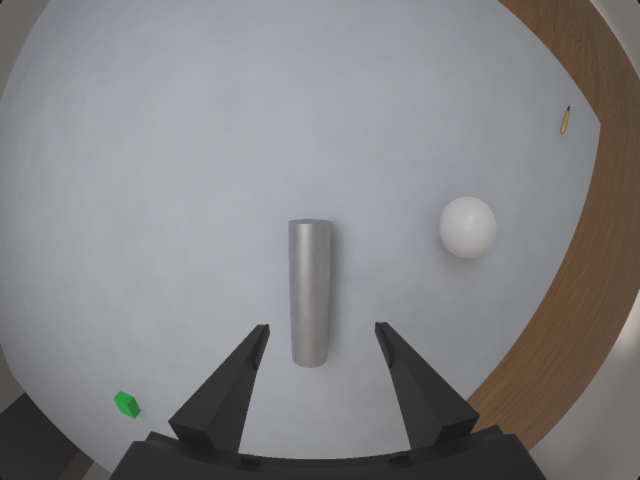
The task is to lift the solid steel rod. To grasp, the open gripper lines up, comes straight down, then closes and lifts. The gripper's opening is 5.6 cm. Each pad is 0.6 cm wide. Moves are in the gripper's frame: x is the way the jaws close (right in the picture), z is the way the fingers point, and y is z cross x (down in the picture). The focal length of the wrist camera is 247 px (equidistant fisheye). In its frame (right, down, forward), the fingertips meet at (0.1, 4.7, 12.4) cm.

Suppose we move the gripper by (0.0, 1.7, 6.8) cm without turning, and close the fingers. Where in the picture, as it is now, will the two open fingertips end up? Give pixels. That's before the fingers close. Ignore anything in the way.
(286, 303) and (355, 301)

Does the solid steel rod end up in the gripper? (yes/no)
yes

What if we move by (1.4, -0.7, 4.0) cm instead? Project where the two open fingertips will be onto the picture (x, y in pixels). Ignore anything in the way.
(300, 289) and (383, 286)

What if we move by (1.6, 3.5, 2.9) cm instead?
(304, 350) and (384, 346)

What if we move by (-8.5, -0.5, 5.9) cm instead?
(184, 279) and (246, 281)

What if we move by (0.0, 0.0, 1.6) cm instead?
(274, 314) and (369, 312)

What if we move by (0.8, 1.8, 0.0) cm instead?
(287, 354) and (386, 351)

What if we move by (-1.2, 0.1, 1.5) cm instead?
(255, 317) and (349, 317)

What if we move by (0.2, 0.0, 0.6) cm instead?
(275, 323) and (376, 321)

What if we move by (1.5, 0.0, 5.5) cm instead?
(303, 290) and (378, 287)
